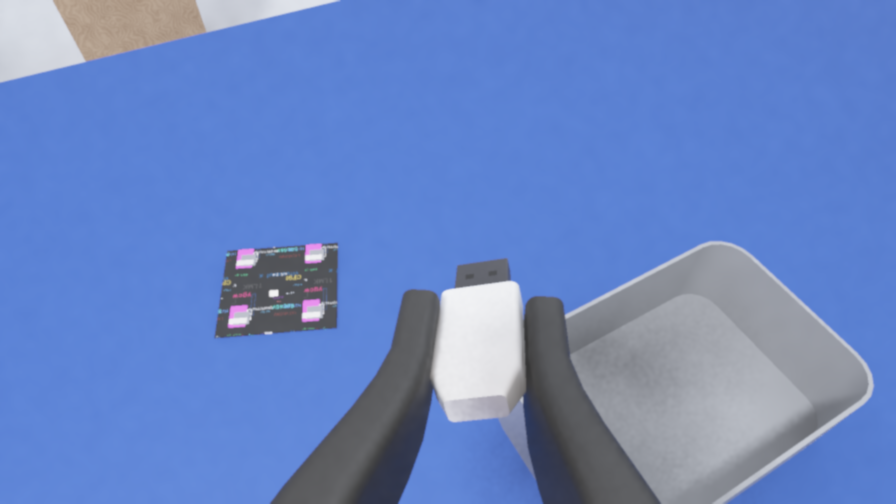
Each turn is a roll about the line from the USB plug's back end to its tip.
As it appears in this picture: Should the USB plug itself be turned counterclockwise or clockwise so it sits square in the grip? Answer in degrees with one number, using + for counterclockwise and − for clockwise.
-13.4
